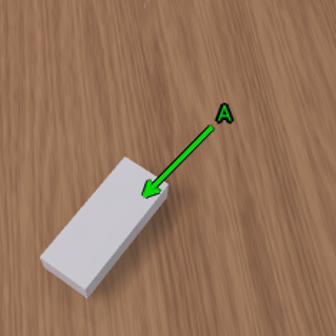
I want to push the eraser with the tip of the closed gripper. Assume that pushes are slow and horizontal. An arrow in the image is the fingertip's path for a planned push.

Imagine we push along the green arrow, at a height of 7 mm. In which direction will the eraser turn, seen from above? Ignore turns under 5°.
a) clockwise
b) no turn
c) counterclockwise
b
